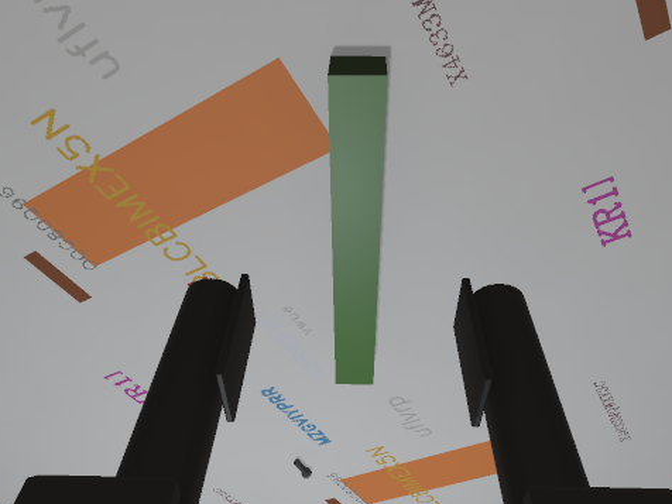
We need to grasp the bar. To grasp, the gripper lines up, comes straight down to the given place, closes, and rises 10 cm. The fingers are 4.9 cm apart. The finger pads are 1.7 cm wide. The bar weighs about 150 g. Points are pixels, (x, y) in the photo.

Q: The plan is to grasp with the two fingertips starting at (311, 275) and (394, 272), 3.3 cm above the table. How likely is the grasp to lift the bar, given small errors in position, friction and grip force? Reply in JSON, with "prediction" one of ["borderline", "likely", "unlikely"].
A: {"prediction": "unlikely"}
